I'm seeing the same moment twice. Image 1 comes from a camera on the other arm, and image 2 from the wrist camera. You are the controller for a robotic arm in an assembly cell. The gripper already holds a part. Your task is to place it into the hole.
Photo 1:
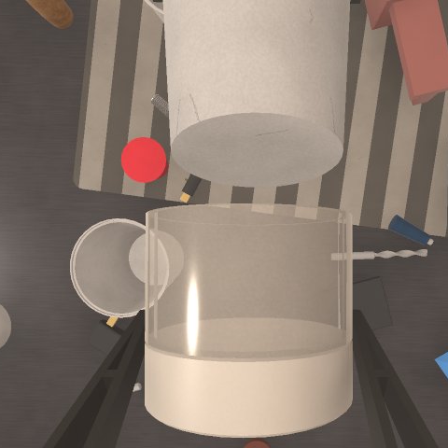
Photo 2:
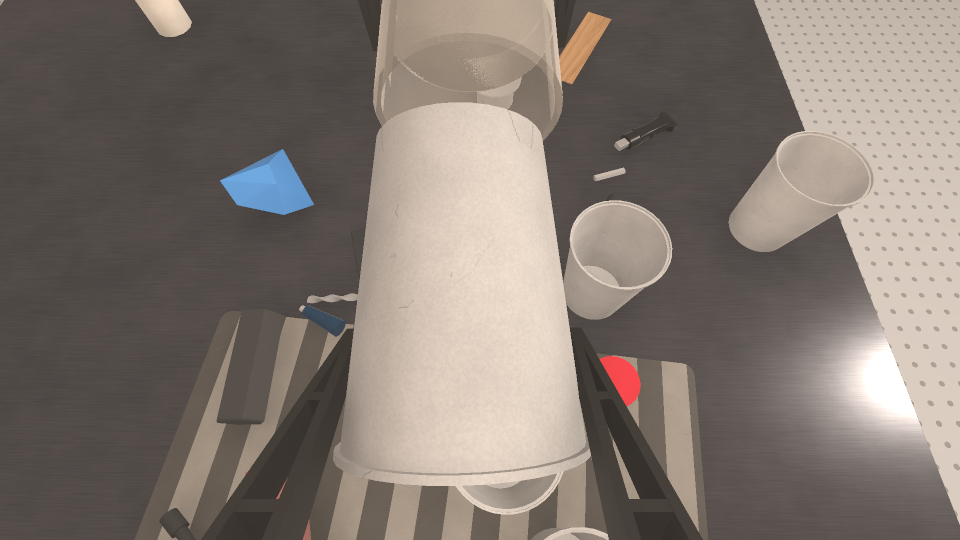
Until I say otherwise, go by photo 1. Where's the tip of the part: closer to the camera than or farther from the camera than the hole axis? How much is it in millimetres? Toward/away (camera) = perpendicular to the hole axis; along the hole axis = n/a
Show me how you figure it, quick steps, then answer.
Photo 1: tip at (257, 157), hole at (250, 217)
Photo 2: tip at (460, 147), hole at (468, 112)
Let g be the gap along the axis, d the offset away from photo 1's camera, and s the offset to the right in photo 1
s ≈ 2.3 mm
In photo 1 it looks 18.0 mm out along the axis: 0.99 g - 0.1 d = 18.0
In photo 2 it looks 10.3 mm out along the axis: 0.76 g + 0.64 d + 0.05 s = 10.3
Solving: g = 17.7 mm, d = -5.1 mm
=> Closer, 5.1 mm
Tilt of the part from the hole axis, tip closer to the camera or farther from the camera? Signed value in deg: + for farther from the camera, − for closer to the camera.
-10
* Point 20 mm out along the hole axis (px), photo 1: (250, 153)
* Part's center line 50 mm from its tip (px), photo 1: (257, 15)
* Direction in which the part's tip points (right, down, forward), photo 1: [0.01, 0.98, -0.20]
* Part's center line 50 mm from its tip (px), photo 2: (462, 305)
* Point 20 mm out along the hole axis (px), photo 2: (468, 162)
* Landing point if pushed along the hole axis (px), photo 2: (460, 102)
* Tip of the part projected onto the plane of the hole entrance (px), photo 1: (257, 215)
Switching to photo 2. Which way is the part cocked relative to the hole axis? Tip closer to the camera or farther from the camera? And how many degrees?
Closer, 10 degrees
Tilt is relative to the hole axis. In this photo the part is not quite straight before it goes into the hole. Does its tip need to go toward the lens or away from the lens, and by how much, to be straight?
Away from the lens, 10°
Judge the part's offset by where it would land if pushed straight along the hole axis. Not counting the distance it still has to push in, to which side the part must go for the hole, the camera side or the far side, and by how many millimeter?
To the far side, 4.8 mm.
